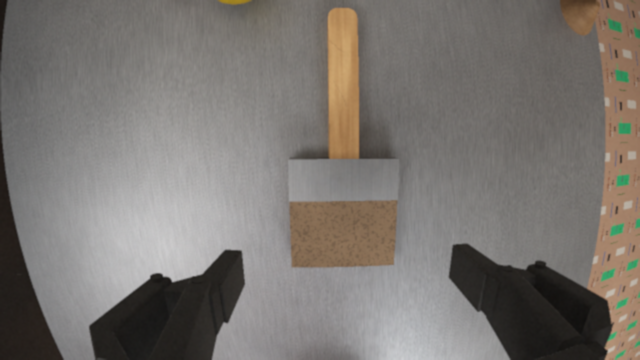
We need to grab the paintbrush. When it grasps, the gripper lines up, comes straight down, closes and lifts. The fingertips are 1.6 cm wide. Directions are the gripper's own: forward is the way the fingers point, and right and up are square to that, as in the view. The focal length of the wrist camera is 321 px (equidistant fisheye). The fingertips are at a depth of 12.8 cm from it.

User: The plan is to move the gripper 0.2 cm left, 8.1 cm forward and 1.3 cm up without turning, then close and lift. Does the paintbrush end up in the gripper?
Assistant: Yes

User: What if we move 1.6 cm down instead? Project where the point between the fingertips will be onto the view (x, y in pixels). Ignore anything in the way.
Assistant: (349, 300)

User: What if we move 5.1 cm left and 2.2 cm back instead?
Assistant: (211, 291)
